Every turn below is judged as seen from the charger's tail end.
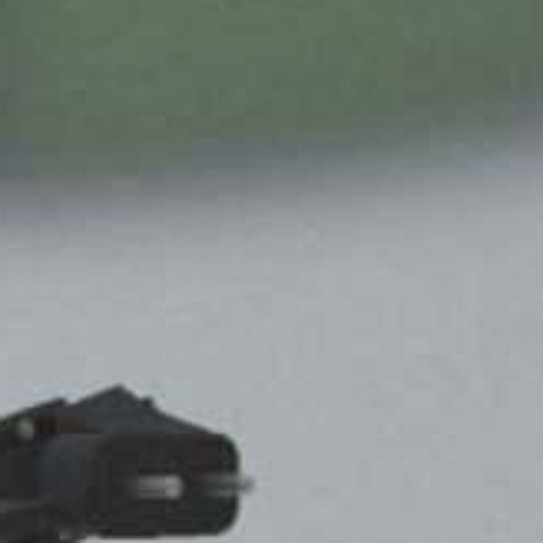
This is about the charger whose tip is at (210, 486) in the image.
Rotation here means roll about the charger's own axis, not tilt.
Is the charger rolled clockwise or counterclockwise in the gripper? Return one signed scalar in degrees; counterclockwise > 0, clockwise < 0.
19
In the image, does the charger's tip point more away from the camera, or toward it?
toward
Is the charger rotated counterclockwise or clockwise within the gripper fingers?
counterclockwise
